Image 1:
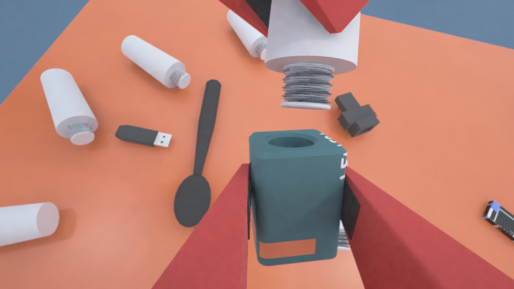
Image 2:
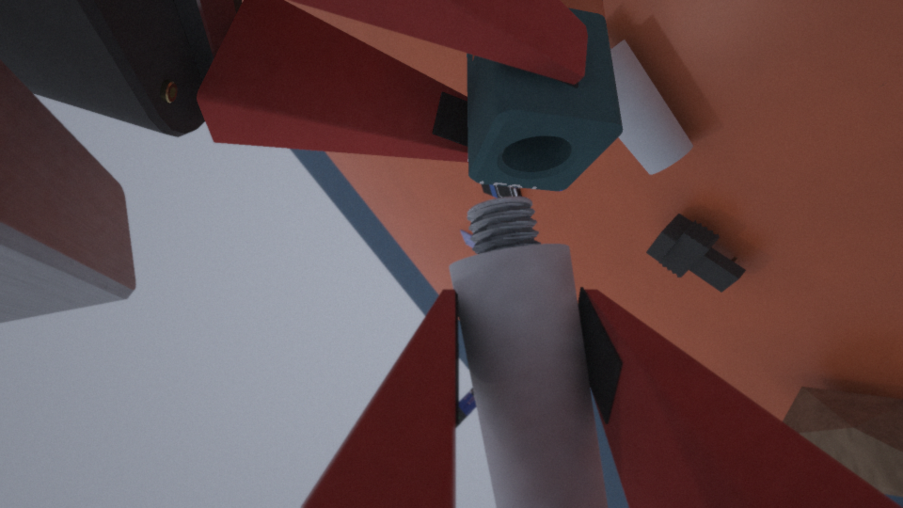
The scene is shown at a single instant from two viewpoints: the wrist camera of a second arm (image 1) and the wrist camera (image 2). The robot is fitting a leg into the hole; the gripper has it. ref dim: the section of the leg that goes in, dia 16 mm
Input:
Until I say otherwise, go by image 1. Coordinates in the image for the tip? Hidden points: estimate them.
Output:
[305, 108]
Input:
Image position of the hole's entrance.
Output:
[290, 139]
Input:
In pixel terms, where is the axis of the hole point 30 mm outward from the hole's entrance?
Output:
[292, 52]
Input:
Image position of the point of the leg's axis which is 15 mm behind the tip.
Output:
[309, 58]
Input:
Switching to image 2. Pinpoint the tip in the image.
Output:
[499, 206]
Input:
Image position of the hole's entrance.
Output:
[536, 159]
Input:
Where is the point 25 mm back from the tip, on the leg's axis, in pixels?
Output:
[517, 313]
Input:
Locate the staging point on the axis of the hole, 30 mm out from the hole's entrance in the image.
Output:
[545, 277]
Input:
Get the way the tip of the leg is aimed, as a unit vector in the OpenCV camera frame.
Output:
[-0.14, -0.97, 0.18]
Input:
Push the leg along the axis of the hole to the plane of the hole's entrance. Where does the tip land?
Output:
[497, 159]
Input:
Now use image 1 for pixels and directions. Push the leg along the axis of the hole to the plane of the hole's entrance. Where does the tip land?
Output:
[303, 146]
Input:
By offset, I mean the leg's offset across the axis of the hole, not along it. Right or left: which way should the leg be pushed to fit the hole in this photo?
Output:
It should be pushed to the left.
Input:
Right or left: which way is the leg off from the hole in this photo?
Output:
It's off to the right.
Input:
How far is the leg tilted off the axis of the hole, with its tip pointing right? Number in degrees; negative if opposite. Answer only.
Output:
-3
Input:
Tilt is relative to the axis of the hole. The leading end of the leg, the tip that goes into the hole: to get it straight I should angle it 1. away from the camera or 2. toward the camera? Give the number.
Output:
1
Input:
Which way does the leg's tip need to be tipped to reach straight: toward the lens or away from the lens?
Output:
Away from the lens, by 11°.
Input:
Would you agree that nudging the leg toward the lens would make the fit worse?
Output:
Yes
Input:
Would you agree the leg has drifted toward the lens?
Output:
Yes
